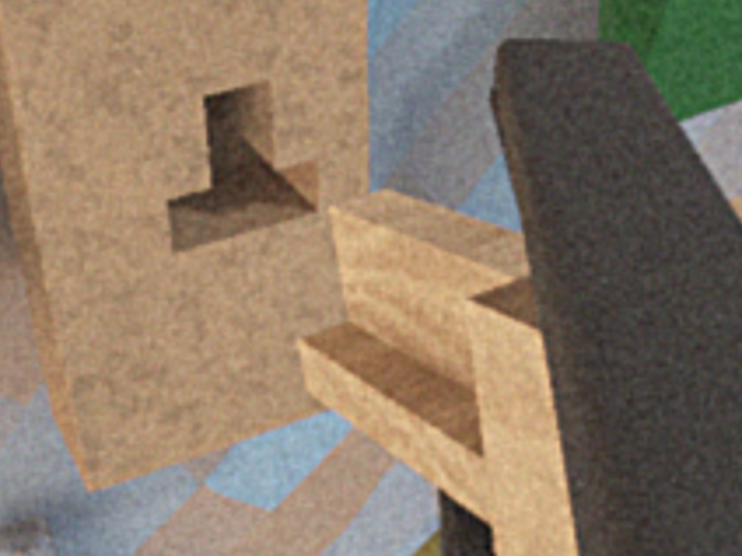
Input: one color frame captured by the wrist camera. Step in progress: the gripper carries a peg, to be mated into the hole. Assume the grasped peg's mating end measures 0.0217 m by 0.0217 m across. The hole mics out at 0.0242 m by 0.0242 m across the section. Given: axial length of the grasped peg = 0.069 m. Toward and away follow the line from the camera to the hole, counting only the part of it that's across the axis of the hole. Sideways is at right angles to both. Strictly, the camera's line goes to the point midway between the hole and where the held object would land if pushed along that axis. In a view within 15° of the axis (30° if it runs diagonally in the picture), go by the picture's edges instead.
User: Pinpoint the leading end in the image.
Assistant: (371, 282)
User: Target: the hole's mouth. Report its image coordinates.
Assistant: (242, 162)
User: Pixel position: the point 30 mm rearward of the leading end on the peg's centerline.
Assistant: (512, 350)
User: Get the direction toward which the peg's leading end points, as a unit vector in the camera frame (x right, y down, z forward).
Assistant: [-0.38, -0.16, 0.91]
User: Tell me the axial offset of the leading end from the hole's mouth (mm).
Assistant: 35 mm
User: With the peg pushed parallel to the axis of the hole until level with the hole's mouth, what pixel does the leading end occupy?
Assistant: (253, 159)
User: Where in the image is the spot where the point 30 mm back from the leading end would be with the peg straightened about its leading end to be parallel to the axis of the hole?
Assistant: (511, 428)
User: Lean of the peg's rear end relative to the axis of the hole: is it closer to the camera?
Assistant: yes
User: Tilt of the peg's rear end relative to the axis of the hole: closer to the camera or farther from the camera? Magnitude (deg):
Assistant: closer, 15°
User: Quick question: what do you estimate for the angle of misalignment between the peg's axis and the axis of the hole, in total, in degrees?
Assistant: 18°
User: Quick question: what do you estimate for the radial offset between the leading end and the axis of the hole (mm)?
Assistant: 2 mm
